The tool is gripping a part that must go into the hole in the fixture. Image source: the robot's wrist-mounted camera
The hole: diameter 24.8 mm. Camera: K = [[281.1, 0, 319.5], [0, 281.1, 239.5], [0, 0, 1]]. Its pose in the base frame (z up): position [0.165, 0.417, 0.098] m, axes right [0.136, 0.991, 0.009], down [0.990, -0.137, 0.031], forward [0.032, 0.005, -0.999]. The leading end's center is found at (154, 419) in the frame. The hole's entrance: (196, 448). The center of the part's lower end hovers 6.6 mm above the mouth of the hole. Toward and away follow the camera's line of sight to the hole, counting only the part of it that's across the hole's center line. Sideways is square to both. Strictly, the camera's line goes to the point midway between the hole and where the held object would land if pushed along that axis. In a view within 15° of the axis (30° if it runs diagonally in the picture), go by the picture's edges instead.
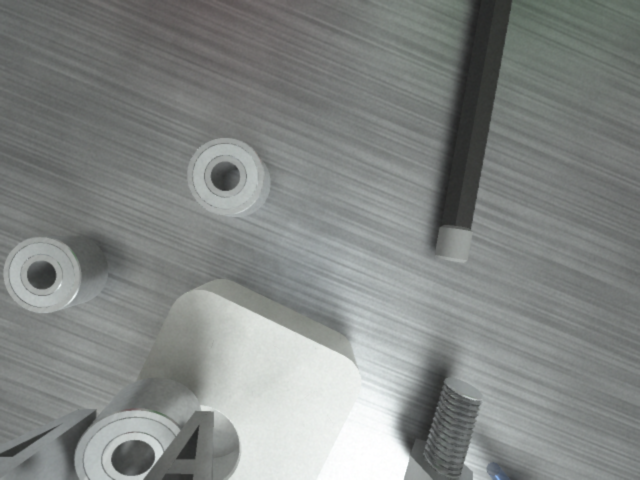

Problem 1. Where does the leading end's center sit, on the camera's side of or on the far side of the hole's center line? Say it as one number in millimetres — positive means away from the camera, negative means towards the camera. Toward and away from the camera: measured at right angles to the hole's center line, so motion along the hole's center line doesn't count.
-6

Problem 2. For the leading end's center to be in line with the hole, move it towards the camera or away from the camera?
away

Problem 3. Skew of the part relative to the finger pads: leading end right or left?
left

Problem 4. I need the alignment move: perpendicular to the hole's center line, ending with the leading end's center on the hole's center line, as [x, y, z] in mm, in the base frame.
[14.2, 6.4, 0.0]

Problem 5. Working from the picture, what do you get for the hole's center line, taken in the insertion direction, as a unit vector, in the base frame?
[0.00, 0.00, -1.00]

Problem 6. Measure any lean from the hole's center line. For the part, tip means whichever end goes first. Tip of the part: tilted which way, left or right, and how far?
10.5° to the left

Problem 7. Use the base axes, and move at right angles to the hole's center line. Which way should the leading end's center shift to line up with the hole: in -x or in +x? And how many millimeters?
+x, 14 mm

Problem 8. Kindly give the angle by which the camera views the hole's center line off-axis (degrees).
42.1 degrees

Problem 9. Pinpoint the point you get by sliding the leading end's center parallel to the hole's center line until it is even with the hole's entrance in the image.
(167, 404)

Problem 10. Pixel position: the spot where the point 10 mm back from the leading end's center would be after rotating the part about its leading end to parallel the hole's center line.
(129, 448)
